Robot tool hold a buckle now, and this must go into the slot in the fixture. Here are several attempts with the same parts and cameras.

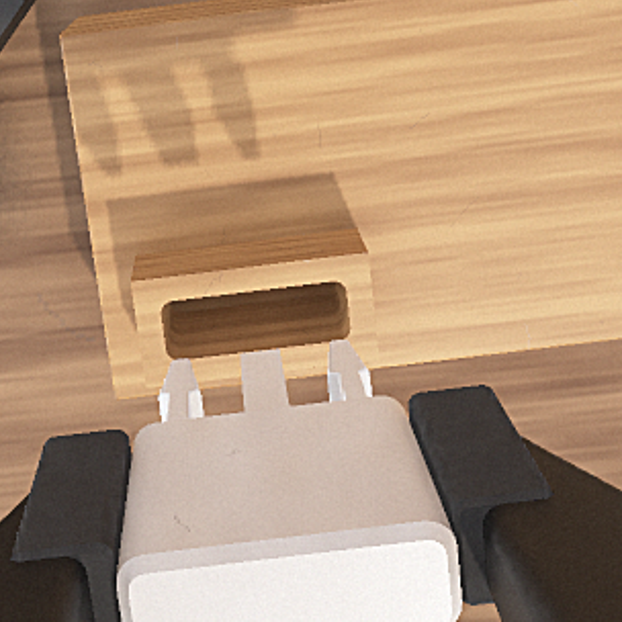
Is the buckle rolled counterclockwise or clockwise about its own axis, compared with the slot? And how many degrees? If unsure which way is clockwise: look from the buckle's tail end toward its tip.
0°
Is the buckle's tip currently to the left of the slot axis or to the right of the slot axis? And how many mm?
0.0 mm
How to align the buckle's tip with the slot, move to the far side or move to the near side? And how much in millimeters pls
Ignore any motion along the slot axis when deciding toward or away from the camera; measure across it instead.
0.0 mm
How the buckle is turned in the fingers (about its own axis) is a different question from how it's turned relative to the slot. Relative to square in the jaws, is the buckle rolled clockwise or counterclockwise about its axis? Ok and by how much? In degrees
0°
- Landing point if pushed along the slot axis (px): [255, 321]
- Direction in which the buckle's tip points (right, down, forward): [-0.01, -0.20, 0.98]
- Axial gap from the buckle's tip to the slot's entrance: 17.0 mm

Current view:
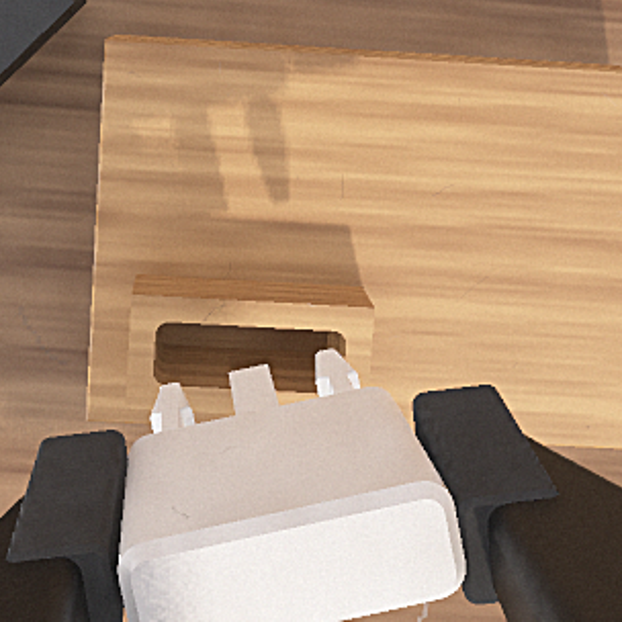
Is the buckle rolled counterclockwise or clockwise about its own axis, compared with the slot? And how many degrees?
15° counterclockwise
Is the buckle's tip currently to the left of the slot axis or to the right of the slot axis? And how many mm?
0.2 mm left
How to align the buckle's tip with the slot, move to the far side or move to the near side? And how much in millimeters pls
0.0 mm
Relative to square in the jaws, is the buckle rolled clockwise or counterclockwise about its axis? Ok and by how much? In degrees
5° counterclockwise
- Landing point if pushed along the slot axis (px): [248, 358]
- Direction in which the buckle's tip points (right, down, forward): [-0.05, -0.10, 0.99]
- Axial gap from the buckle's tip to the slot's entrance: 13.3 mm

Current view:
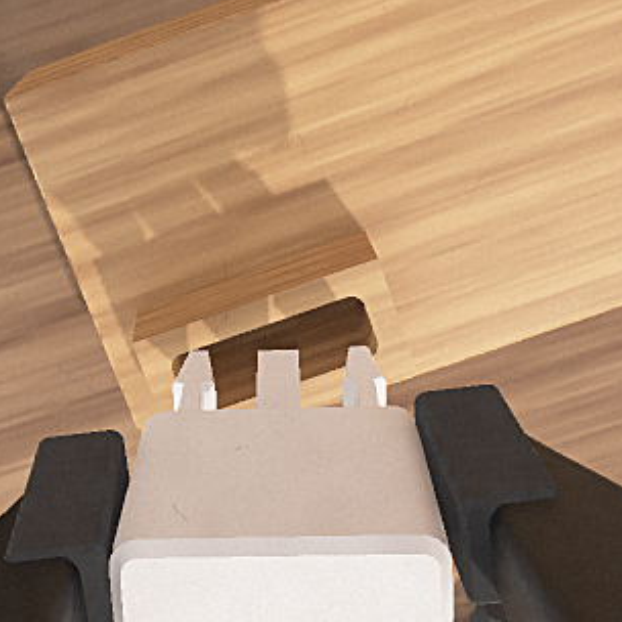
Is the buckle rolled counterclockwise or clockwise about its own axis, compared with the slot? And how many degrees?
17° clockwise
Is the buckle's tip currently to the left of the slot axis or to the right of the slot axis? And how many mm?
0.1 mm right
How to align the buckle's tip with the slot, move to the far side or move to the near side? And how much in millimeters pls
0.1 mm to the near side
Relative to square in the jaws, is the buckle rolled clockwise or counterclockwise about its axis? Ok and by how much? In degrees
4° clockwise
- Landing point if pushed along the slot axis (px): [276, 357]
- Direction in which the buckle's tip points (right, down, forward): [0.05, -0.20, 0.98]
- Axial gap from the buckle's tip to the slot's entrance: 5.4 mm
